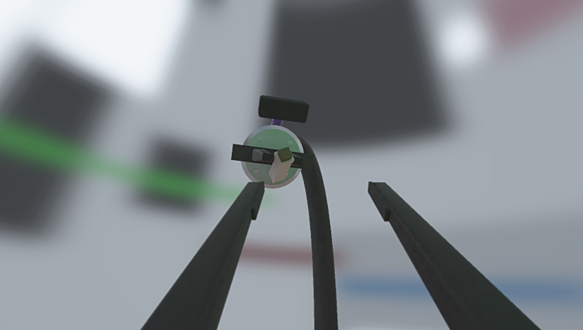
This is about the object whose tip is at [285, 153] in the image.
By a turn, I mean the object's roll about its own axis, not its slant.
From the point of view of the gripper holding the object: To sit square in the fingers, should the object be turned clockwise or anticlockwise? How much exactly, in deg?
anticlockwise, 27°
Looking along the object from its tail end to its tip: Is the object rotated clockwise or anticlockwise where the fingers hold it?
clockwise
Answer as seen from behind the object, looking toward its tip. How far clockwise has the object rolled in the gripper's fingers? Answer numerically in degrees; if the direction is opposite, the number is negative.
+27
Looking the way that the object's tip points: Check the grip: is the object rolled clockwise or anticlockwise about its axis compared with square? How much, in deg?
clockwise, 27°
